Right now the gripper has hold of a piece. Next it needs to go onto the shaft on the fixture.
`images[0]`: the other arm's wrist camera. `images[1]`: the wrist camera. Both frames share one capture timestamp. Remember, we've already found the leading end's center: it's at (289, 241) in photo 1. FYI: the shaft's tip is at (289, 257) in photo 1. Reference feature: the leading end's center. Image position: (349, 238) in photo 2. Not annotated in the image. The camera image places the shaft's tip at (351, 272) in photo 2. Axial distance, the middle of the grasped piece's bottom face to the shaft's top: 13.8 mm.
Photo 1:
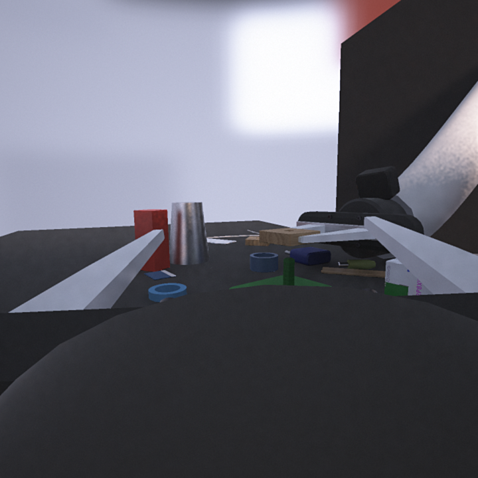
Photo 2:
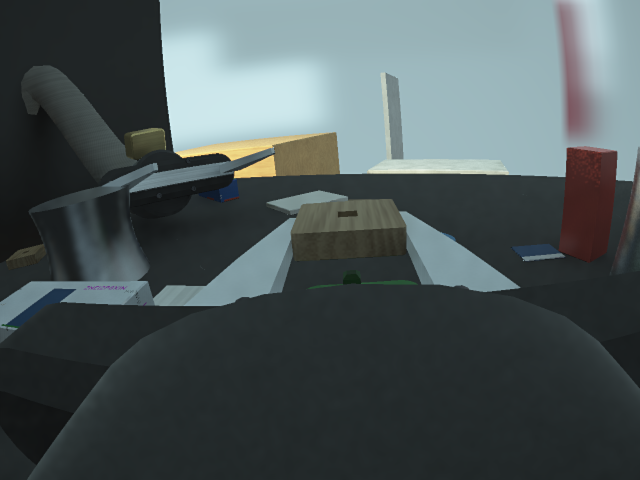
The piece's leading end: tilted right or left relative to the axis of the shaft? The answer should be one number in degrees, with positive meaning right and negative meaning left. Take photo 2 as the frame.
-1

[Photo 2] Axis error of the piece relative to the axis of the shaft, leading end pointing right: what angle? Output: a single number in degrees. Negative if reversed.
-1

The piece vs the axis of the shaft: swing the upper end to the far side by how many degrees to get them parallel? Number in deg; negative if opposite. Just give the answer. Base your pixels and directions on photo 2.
1
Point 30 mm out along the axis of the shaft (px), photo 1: (289, 223)
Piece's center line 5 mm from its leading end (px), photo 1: (289, 236)
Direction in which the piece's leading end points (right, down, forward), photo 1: [0.01, 0.99, 0.13]
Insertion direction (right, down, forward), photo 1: [0.01, 0.99, 0.15]
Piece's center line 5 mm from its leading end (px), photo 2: (348, 226)
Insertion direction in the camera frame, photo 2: [0.09, 0.95, 0.31]
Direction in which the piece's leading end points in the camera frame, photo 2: [0.08, 0.94, 0.33]
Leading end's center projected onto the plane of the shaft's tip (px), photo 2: (351, 272)
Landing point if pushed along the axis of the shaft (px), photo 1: (289, 257)

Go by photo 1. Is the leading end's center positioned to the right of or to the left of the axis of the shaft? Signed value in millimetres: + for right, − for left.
0.0
